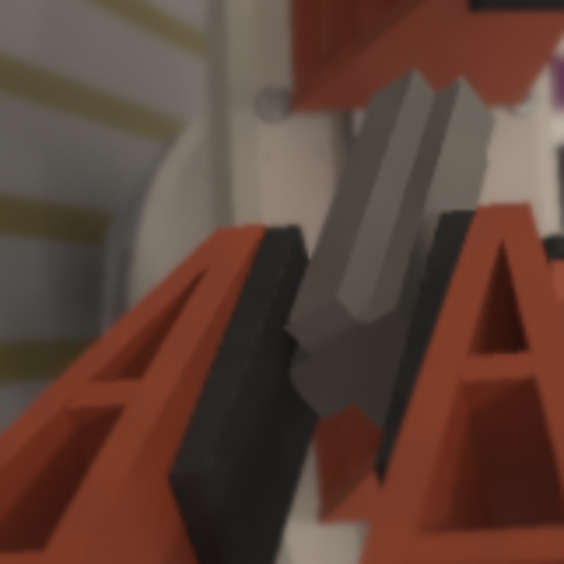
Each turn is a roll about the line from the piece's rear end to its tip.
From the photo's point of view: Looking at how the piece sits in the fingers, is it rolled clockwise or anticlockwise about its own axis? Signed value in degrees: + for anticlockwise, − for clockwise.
27

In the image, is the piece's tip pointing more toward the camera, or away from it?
Away

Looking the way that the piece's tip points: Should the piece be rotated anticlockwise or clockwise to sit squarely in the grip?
Clockwise

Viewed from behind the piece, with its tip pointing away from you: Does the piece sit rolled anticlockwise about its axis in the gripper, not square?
Yes

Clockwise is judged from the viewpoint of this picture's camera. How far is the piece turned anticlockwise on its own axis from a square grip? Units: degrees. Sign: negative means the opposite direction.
27
